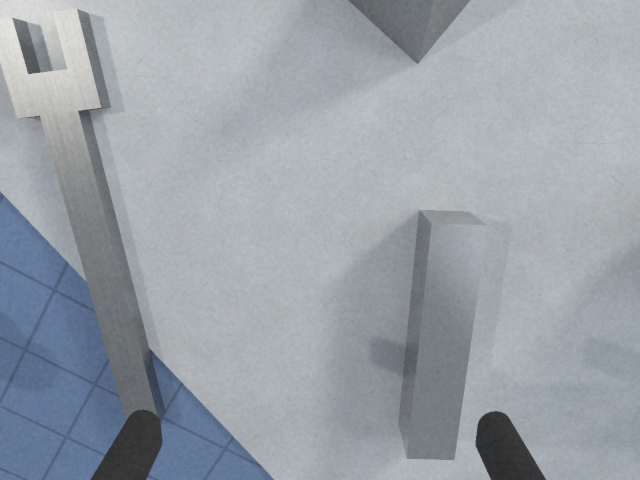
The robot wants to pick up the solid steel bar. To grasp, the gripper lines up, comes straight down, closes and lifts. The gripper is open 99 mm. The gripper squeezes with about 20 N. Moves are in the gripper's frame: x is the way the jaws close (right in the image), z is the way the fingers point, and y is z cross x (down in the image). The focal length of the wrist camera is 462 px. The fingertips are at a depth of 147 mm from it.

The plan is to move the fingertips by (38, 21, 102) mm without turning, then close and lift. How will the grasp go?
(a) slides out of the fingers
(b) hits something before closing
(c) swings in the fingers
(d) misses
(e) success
e

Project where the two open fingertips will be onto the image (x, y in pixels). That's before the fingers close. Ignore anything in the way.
(297, 334) and (479, 334)

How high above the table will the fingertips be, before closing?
14 mm

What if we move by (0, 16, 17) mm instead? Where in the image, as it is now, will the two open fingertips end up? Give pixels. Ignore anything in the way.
(181, 435) and (454, 436)

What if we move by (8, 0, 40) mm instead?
(216, 360) and (462, 361)
